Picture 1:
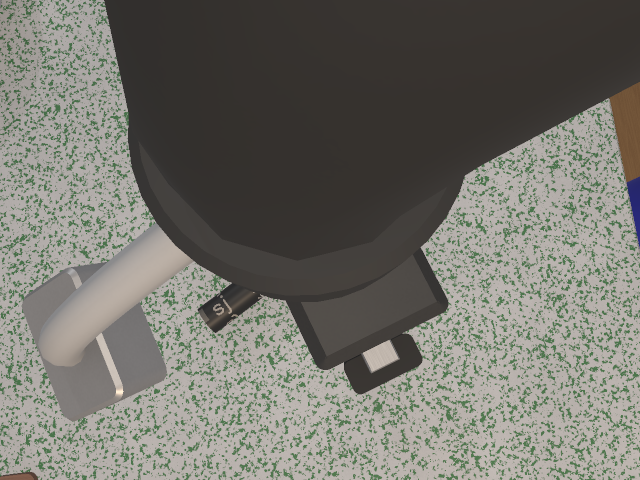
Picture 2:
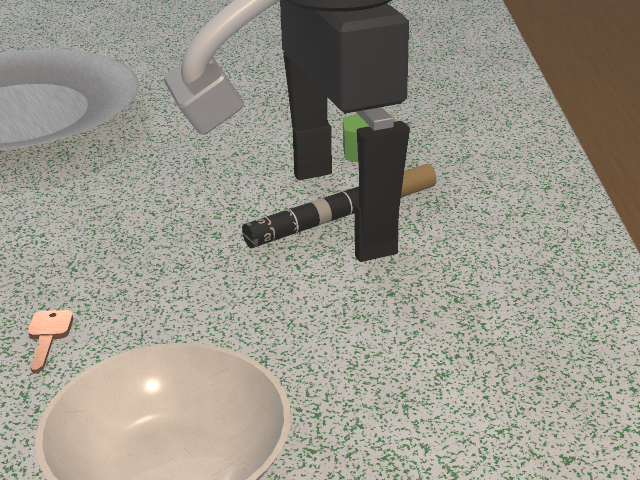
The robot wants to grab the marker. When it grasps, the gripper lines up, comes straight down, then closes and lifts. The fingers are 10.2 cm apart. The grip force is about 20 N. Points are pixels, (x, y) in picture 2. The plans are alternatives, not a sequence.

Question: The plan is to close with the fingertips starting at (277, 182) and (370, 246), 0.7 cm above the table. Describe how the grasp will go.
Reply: It's held firmly, and lifts cleanly.

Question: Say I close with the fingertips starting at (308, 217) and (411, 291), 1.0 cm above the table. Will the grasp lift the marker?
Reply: No

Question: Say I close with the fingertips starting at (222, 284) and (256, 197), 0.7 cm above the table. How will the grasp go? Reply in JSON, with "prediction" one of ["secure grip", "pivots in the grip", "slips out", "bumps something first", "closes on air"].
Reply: {"prediction": "slips out"}

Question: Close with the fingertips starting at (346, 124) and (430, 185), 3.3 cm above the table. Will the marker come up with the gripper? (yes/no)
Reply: no

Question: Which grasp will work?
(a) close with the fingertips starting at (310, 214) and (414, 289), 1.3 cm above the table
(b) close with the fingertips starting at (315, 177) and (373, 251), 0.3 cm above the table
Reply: (b)
